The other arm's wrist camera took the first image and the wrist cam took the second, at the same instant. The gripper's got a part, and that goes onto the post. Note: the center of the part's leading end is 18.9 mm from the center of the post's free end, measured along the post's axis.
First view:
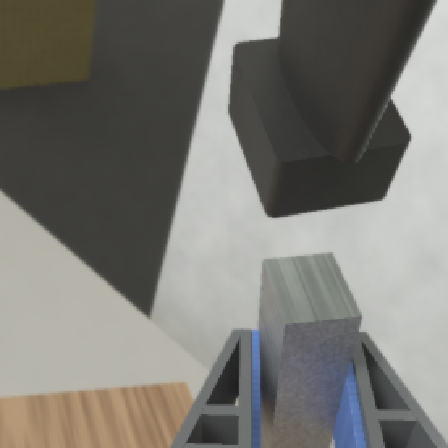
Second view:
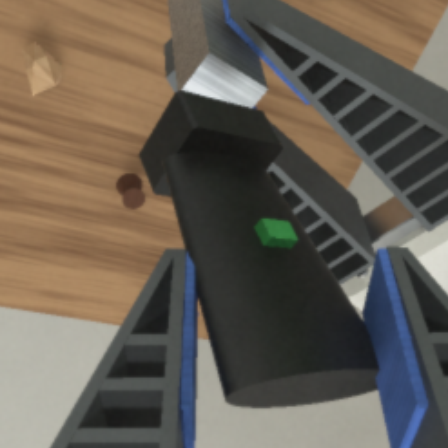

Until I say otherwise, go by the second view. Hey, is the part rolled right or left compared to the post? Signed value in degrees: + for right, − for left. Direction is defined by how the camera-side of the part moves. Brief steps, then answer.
Across its leading end, its midline runs from [181, 164] to [223, 99]
Matched to the post, that would run from [177, 163] to [227, 101]
So it's rolled about 6° left
So: -6
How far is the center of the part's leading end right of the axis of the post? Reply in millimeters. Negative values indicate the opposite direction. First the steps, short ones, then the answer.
Leading end at [201, 133], post at [223, 92]
Gap along the axis ≈ 18.9 mm
Pushed straight on, it lands at [194, 81]
Its miss has a component of 26.8 px left
Scale that way ≈ 4.52 px/mm
Offset = 26.8 / 4.52 = 5.9 mm
So: -5.9
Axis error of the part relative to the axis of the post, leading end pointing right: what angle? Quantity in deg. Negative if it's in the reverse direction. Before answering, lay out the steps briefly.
Leading end at [201, 133]
50 mm back along its center line: [299, 343]
If it were straight, that would be at [229, 330]
The difference has a component of 67.9 px right
At about 6.29 px/mm, that's 67.9 / 6.29 = 10.8 mm
Its rear end leans asin(10.8 / 50) = 12° that way, so its leading end points left
So: -12
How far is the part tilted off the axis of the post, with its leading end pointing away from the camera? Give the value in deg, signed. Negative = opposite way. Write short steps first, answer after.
If it were straight, the part would be seen about 36° from end-on
It's seen about 48° from end-on
Its rear end leans 48 - 36 = 12° farther from the camera, so its leading end points closer to the camera
So: -12
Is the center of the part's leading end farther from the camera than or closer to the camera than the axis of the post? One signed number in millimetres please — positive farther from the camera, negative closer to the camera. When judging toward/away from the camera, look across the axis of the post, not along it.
-3.8
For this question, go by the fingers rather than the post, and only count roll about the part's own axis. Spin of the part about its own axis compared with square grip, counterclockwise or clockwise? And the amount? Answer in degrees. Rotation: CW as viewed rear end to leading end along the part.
32 degrees clockwise
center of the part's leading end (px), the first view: [303, 152]
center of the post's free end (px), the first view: [310, 286]
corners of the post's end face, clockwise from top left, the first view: [262, 259], [332, 252], [362, 316], [284, 324]
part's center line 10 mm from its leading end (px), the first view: [318, 91]
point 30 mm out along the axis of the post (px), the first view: [339, 91]
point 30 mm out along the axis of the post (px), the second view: [239, 178]
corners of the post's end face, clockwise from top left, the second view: [209, 52], [268, 89], [235, 127], [177, 95]
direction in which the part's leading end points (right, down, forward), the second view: [-0.33, -0.82, 0.46]
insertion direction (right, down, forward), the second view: [-0.10, -0.77, 0.63]
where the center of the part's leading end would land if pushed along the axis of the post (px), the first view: [291, 260]
